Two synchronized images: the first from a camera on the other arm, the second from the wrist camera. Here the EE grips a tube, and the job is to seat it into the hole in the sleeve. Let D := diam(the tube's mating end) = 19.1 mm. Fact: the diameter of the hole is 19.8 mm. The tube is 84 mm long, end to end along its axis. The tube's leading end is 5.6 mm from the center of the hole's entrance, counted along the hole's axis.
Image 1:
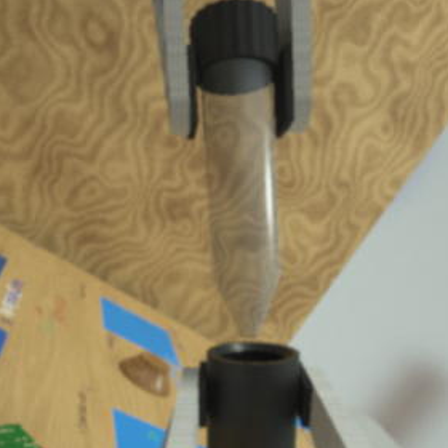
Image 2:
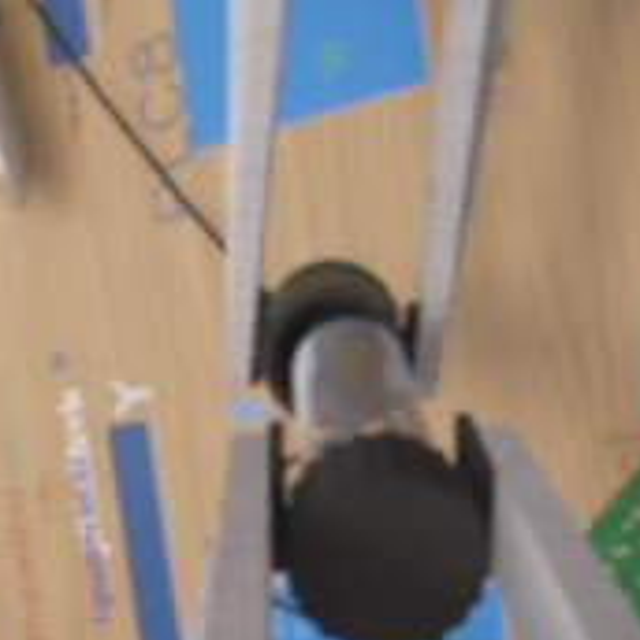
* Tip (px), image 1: (249, 337)
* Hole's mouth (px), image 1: (252, 351)
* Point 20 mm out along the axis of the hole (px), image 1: (254, 284)
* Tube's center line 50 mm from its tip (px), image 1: (239, 155)
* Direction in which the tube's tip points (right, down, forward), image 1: [0.06, 0.99, 0.09]
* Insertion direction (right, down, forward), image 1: [0.00, 0.97, 0.24]
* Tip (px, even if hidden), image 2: (344, 340)
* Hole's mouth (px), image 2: (333, 359)
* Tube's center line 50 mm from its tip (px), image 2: (365, 450)
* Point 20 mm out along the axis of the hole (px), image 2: (334, 379)
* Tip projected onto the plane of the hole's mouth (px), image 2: (343, 335)
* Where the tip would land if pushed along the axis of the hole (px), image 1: (249, 356)
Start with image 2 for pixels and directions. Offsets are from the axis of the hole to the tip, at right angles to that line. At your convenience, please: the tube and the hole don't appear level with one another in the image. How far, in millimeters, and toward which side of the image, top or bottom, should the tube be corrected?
Toward the bottom, 4.6 mm
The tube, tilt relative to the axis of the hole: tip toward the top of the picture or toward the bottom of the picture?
Up
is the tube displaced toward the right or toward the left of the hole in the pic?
toward the right
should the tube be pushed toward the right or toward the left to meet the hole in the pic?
toward the left
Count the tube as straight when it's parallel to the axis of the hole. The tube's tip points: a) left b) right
a
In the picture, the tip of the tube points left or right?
left
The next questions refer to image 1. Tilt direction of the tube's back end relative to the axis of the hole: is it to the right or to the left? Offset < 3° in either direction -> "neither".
Left
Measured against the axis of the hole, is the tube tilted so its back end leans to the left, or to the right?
Left
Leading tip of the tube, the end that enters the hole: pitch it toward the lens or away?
Away
